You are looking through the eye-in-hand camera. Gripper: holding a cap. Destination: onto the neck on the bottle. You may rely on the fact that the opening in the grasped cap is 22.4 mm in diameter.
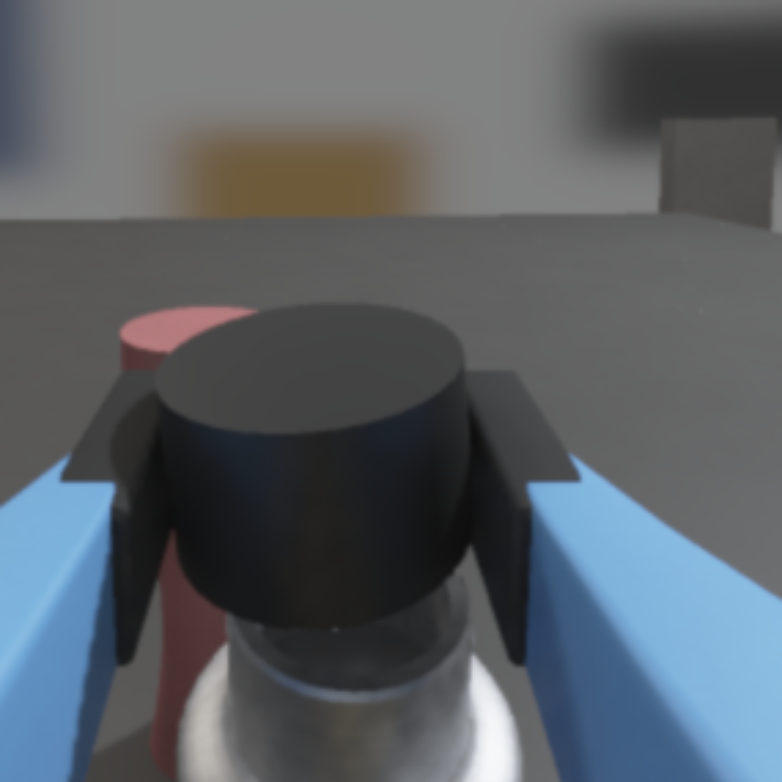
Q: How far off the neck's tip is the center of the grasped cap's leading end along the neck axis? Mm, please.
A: 7 mm
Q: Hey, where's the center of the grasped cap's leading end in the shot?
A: (324, 518)
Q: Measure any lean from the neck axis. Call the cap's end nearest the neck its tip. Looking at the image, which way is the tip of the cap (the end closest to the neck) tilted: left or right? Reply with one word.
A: right
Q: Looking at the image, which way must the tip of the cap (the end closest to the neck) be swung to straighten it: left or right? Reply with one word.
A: left
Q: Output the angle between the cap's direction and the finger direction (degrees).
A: 90
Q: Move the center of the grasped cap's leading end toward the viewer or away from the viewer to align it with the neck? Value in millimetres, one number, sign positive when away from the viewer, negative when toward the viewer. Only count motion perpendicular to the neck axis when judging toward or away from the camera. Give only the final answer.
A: 1
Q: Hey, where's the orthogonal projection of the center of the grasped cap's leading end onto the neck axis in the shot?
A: (349, 514)
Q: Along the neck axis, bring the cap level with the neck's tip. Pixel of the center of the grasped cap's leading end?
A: (324, 595)
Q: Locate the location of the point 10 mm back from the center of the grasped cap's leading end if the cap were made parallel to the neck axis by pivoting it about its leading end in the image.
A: (324, 410)
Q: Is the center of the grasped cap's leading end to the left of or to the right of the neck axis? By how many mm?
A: 2 mm left
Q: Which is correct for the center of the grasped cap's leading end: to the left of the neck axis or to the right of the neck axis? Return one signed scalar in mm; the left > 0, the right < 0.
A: 2
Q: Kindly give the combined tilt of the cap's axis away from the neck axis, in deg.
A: 5
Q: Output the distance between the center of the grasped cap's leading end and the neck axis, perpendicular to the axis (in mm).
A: 2
